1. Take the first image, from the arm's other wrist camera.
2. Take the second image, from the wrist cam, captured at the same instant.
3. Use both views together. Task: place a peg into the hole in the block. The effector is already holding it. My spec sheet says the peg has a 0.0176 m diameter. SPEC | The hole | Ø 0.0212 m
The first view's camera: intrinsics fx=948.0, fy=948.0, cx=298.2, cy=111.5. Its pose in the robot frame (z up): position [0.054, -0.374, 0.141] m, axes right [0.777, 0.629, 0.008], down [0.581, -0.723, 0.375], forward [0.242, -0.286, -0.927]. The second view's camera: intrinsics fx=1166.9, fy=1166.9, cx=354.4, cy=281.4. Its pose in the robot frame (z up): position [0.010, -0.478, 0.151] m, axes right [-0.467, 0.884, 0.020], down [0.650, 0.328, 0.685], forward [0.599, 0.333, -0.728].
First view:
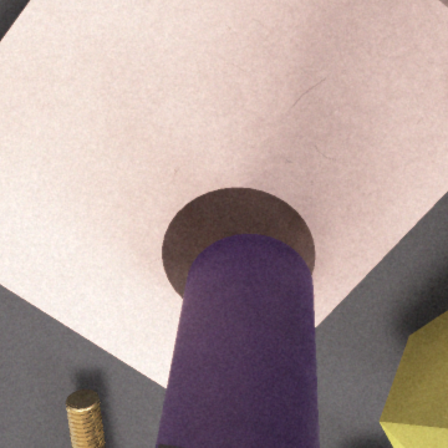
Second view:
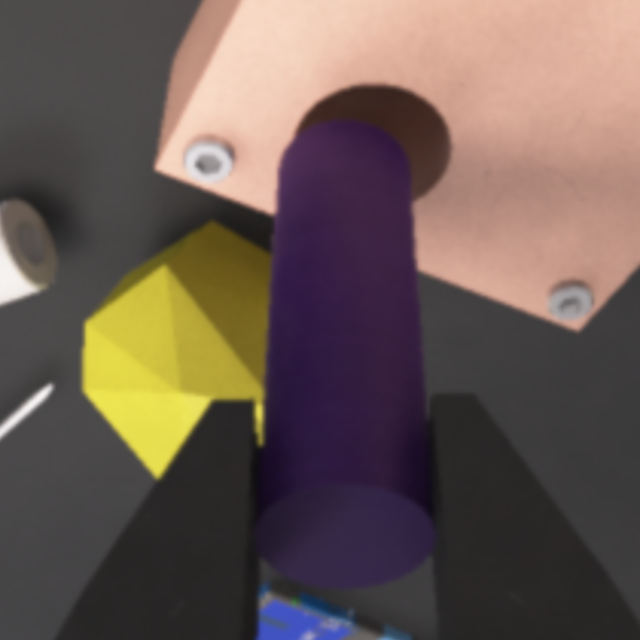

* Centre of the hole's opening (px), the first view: (238, 256)
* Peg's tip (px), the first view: (249, 289)
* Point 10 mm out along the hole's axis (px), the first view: (234, 296)
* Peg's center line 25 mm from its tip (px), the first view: (240, 412)
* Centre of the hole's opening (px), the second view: (371, 151)
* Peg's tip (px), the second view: (344, 174)
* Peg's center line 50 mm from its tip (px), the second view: (344, 481)
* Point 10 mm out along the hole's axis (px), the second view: (374, 199)
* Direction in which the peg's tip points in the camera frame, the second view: [-0.01, -0.69, 0.73]
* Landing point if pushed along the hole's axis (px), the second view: (344, 165)
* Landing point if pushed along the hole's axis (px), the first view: (250, 281)
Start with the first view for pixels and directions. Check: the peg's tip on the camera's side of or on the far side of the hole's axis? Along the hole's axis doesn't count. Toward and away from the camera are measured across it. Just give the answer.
Far side
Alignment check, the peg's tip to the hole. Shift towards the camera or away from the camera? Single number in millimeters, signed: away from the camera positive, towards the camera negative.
-4
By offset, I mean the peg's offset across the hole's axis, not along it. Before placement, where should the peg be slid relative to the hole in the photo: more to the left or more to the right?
It should be slid more to the left.
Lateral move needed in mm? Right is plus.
-2 mm
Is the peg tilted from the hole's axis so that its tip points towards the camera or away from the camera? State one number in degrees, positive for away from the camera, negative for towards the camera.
-1
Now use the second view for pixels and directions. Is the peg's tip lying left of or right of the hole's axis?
Left
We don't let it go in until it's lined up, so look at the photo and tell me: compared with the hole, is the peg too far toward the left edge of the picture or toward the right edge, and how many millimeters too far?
Toward the left edge, 4 mm
